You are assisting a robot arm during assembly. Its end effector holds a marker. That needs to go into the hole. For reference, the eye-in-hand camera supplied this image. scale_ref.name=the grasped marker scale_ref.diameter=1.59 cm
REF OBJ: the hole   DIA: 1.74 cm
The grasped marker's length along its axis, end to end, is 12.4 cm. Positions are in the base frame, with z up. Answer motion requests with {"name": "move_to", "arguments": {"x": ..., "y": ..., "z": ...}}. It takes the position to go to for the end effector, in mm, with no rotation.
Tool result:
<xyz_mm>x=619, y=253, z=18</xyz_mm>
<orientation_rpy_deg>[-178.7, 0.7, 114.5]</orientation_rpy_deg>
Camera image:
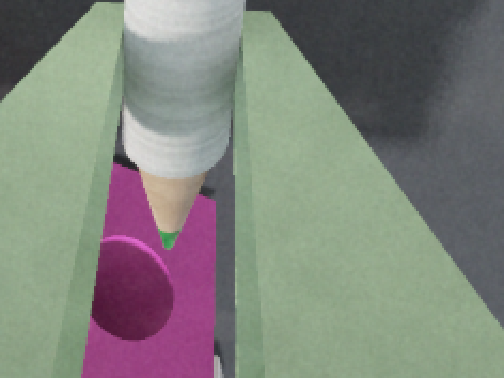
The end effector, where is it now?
x=619, y=253, z=18
